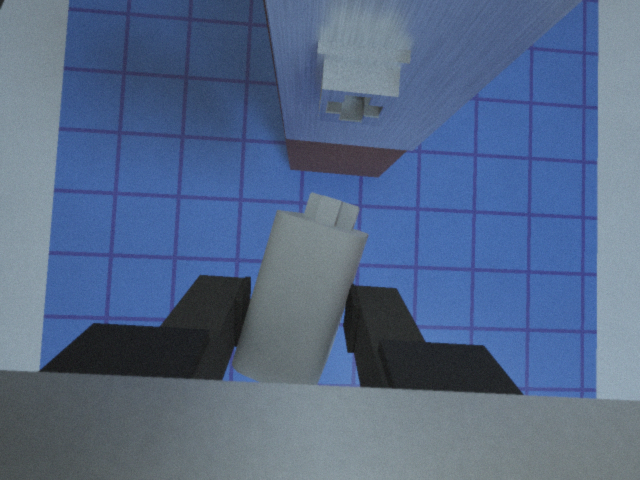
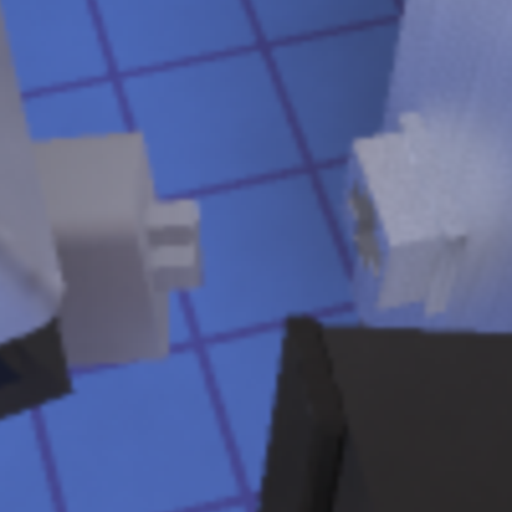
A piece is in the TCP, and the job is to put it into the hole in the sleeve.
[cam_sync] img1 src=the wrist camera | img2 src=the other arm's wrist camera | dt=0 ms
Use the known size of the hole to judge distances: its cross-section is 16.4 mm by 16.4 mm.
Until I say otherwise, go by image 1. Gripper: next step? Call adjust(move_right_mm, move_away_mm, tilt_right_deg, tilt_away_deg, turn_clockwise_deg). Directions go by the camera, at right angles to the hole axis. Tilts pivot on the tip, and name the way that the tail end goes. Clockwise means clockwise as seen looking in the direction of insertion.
adjust(3.6, 0.0, 13, -7, 14)
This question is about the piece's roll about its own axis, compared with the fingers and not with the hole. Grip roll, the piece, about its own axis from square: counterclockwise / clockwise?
Counterclockwise
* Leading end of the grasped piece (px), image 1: [335, 199]
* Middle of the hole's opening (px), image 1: [354, 109]
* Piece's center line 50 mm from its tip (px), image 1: [288, 351]
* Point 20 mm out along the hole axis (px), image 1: [349, 174]
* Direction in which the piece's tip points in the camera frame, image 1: [0.30, -0.95, -0.09]
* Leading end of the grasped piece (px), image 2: [198, 243]
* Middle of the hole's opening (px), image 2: [364, 227]
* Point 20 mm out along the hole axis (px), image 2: [249, 250]
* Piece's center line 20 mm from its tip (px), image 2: [80, 253]
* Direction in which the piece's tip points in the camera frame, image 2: [0.99, -0.10, -0.13]
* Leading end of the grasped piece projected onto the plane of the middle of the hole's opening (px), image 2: [358, 211]
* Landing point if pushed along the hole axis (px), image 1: [342, 109]
